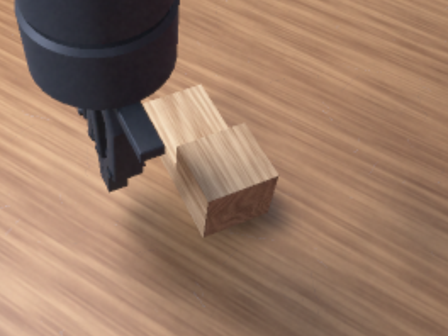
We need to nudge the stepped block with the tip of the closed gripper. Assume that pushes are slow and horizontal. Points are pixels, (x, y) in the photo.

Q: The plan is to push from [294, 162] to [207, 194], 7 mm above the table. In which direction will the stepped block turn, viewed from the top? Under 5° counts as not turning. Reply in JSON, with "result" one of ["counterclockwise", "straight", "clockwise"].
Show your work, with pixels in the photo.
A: In the photo, it goes mostly left.
The center of mass is at [209, 162]. Projected to the push's height, it's at [208, 170].
The push's line passes below the center of mass.
Pushing left, below the center of mass, turns it clockwise.
Answer: {"result": "clockwise"}
